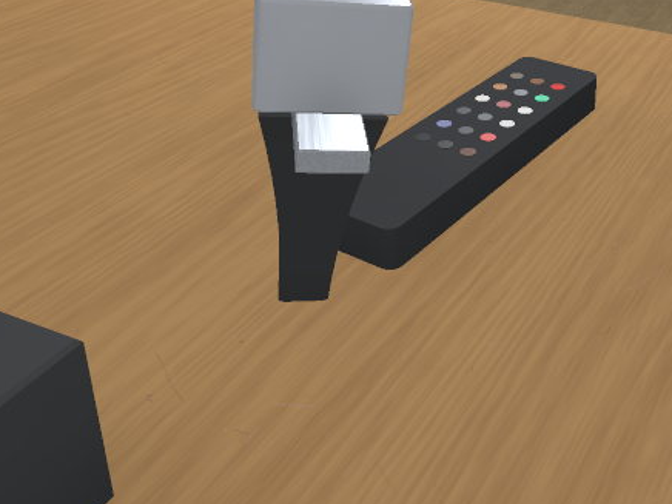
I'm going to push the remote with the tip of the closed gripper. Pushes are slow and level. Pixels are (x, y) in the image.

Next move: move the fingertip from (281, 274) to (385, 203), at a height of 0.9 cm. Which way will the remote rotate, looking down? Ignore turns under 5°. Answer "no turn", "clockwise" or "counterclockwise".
no turn
